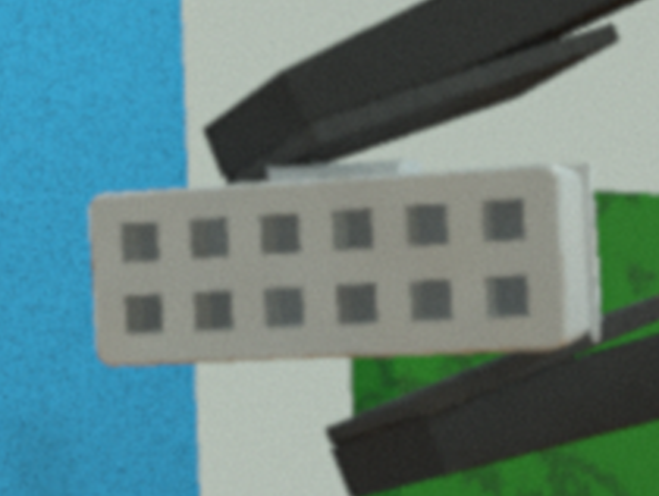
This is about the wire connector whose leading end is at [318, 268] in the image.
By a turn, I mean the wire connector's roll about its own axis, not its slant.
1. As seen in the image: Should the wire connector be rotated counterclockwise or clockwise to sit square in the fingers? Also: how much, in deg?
Counterclockwise, 19°
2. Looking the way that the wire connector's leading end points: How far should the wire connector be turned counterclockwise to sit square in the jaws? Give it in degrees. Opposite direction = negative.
-19
